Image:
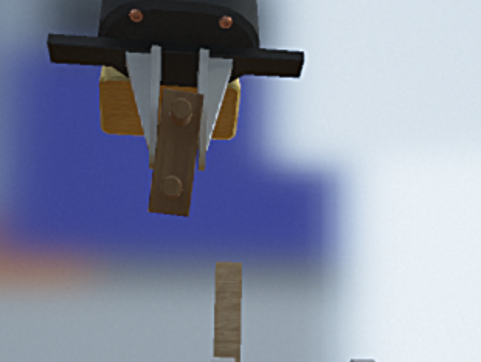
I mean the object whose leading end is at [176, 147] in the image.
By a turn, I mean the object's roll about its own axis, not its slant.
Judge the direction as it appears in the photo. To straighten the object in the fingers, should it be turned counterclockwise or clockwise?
Counterclockwise

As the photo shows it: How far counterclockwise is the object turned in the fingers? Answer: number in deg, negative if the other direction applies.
-5

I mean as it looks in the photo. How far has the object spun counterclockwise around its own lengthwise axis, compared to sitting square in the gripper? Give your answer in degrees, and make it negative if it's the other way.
-5
